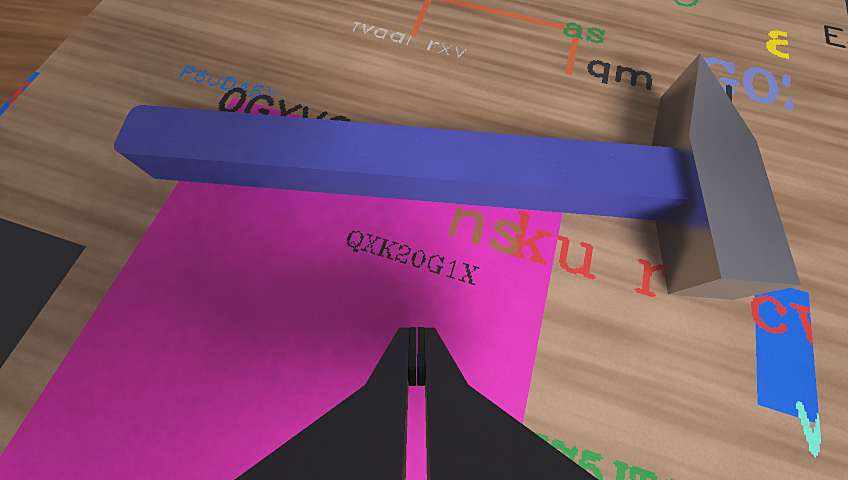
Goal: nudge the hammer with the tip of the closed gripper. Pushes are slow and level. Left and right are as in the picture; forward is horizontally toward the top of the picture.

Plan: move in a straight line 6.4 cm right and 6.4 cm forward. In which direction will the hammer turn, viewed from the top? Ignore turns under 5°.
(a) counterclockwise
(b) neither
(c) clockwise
c
